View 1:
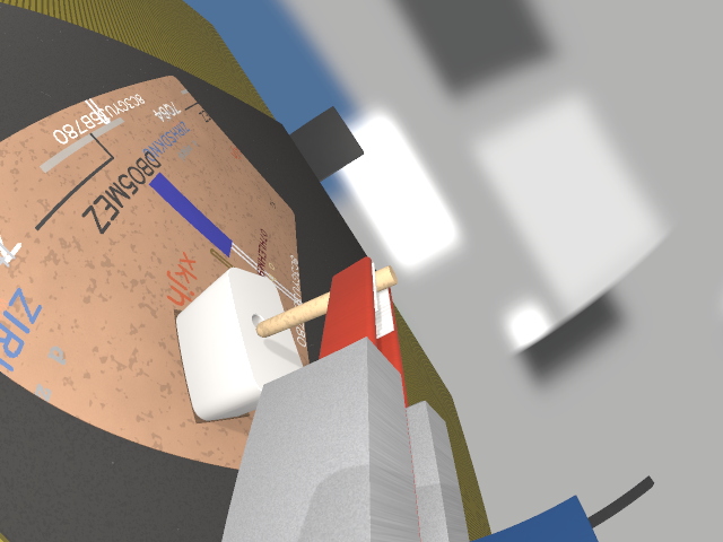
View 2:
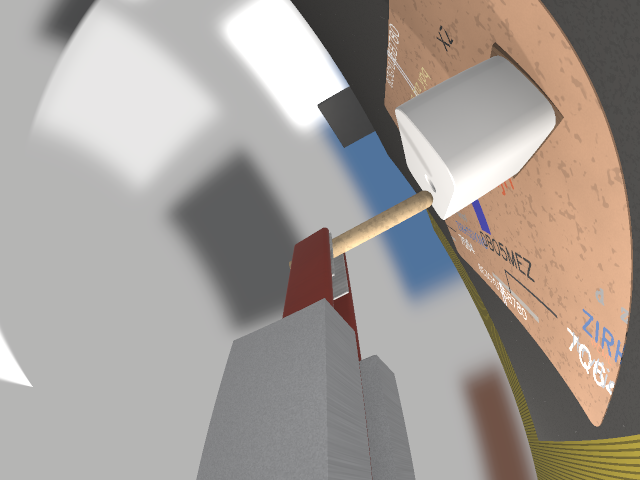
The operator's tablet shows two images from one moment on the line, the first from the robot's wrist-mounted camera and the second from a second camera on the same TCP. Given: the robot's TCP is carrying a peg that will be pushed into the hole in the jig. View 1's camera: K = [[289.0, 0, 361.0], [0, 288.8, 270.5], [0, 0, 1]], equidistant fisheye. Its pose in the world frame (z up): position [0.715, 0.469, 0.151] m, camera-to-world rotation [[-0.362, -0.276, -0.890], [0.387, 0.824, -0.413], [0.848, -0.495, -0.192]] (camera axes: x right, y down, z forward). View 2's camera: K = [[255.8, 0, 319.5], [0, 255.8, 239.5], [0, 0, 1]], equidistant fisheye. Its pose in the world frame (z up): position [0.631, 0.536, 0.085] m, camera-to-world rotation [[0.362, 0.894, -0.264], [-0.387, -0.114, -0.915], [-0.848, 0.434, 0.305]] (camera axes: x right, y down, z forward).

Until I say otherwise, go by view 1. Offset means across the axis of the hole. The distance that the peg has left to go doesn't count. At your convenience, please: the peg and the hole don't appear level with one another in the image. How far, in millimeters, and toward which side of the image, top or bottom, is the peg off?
Toward the bottom, 4.1 mm
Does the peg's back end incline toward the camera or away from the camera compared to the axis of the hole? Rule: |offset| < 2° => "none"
toward
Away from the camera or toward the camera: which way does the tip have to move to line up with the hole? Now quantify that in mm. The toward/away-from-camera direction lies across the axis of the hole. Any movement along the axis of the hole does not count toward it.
away, 10.6 mm
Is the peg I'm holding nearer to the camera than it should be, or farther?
It's nearer than it should be.
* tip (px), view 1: (258, 331)
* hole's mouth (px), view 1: (259, 322)
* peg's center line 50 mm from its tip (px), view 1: (340, 297)
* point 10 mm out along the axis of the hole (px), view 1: (271, 314)
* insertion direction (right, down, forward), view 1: [-0.82, 0.51, 0.26]
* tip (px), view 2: (431, 195)
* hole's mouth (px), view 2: (430, 183)
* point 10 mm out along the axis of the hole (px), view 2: (414, 193)
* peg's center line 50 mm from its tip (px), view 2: (338, 245)
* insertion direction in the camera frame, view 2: [0.82, -0.50, -0.28]
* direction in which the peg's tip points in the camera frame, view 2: [0.87, -0.47, -0.16]
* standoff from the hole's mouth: 4.4 mm
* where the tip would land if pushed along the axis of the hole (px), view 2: (439, 190)
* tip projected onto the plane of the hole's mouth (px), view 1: (253, 335)
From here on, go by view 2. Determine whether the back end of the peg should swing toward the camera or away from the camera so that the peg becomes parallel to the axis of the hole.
away
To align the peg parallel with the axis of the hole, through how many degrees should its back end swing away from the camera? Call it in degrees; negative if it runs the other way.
7
